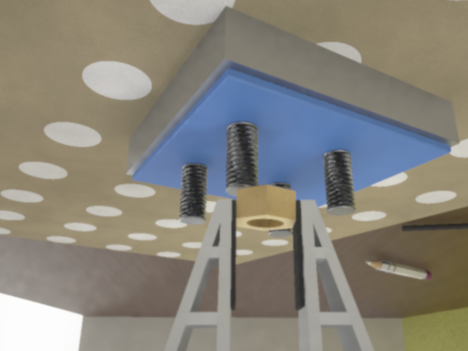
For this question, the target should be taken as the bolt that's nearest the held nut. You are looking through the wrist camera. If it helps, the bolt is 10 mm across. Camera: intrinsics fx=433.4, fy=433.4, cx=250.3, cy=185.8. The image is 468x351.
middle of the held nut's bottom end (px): [265, 194]
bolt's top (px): [242, 191]
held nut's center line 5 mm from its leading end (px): [265, 211]
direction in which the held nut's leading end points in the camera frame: [0.03, -0.95, 0.32]
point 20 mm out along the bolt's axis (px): [241, 259]
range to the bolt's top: 12.8 cm
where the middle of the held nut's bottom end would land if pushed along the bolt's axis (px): [265, 186]
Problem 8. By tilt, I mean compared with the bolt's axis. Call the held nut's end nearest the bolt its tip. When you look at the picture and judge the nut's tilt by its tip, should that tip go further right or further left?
The tip should go further left.
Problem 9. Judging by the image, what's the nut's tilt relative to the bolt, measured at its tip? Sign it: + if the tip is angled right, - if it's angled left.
2°
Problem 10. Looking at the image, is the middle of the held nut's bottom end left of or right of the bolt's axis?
right
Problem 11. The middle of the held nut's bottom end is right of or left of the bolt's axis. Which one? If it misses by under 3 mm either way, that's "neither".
right
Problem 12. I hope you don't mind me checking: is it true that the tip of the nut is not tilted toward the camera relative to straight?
No
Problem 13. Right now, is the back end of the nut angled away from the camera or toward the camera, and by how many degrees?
Away from the camera, 2 degrees
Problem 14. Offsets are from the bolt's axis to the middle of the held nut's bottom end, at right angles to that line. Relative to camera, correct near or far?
Far
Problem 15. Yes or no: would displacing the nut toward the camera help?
No
